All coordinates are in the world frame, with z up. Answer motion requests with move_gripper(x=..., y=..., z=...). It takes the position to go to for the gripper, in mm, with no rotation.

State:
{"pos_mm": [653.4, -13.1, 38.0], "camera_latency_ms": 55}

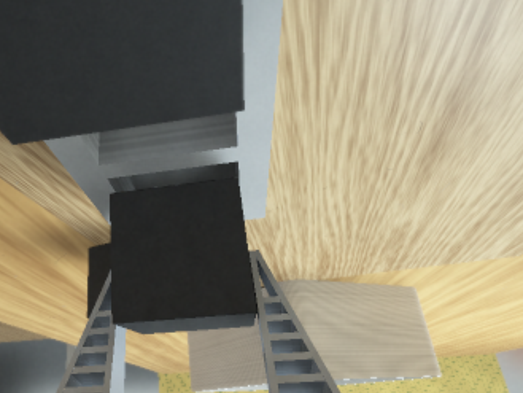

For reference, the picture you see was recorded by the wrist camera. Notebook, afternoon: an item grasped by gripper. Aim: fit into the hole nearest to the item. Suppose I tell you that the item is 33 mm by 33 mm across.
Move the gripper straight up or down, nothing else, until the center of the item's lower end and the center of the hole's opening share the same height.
move_gripper(x=653.4, y=-13.1, z=35.0)
